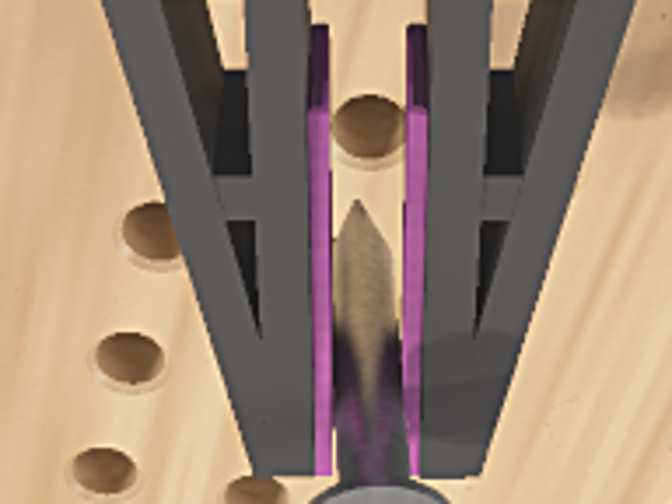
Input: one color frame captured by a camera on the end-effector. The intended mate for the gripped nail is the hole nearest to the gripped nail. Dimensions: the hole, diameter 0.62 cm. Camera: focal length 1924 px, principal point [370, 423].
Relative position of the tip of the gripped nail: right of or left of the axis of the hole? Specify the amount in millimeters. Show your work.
Tip at [356, 203], hole at [369, 132]
Gap along the axis ≈ 8.9 mm
Pushed straight in, it lands at [357, 136]
Its miss has a component of 12.3 px left
Scale that way ≈ 12.57 px/mm
Offset = 12.3 / 12.57 = 1.0 mm
Final answer: Left, 1.0 mm
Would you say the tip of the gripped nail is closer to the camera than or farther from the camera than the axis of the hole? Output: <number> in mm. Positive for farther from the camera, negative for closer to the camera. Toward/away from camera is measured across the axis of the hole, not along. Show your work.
Tip at [356, 203], hole at [369, 132]
Gap along the axis ≈ 8.9 mm
Pushed straight in, it lands at [357, 136]
Its miss has a component of 3.8 px farther from the camera
Scale that way ≈ 10.45 px/mm
Offset = 3.8 / 10.45 = 0.4 mm
Final answer: 0.4
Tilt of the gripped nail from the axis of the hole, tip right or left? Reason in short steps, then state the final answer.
Tip at [356, 203]
30 mm back along its center line: [373, 470]
If it were straight, that would be at [354, 481]
The difference has a component of 19.5 px right
At about 15.45 px/mm, that's 19.5 / 15.45 = 1.3 mm
Its rear end leans asin(1.3 / 30) = 2° that way, so its tip points left
Final answer: Left
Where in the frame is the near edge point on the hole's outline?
[370, 99]
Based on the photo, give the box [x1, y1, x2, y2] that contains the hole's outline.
[331, 99, 408, 164]
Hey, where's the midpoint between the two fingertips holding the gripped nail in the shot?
[367, 429]
